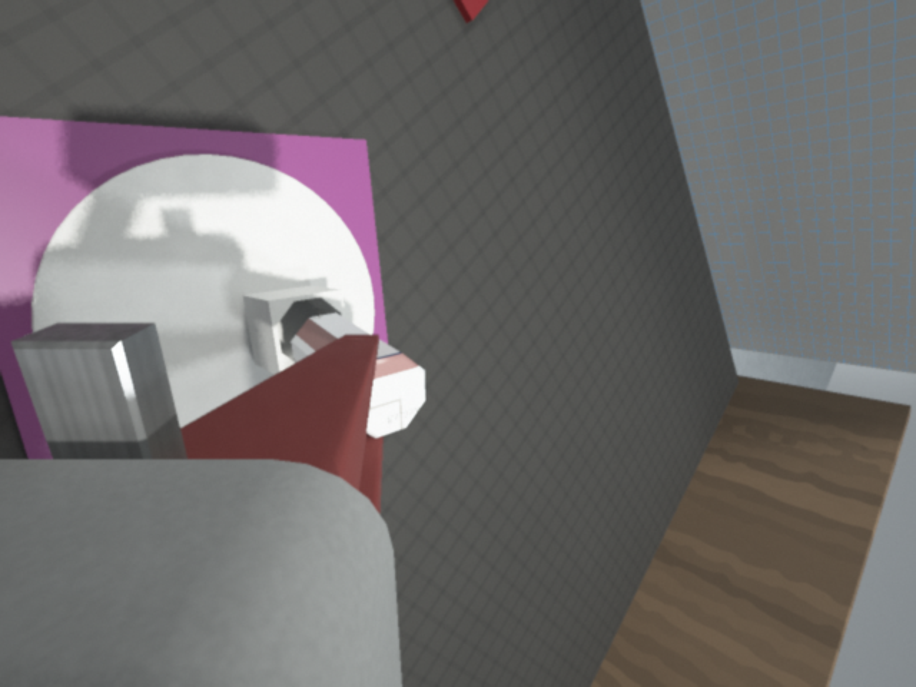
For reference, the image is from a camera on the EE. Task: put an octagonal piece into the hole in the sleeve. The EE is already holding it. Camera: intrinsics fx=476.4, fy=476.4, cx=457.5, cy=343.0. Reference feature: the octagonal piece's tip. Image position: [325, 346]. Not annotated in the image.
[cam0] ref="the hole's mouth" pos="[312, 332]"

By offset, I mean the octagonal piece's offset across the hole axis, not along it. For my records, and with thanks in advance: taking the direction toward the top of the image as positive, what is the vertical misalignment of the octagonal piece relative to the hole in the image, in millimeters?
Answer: -4.0 mm
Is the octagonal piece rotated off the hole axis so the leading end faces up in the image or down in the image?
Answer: up
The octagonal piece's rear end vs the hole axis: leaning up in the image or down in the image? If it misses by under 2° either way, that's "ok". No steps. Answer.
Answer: down
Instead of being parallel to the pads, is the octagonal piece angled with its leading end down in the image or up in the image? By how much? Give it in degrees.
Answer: 0°
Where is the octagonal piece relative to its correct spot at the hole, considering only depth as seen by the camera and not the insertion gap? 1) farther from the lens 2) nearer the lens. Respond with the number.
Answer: 1
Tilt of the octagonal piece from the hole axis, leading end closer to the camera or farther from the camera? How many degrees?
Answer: farther, 1°
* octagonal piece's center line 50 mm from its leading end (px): [379, 388]
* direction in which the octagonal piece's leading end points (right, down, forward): [-0.59, -0.29, 0.76]
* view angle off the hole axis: 25°
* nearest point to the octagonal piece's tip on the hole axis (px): [321, 335]
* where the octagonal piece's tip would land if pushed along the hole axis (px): [315, 343]
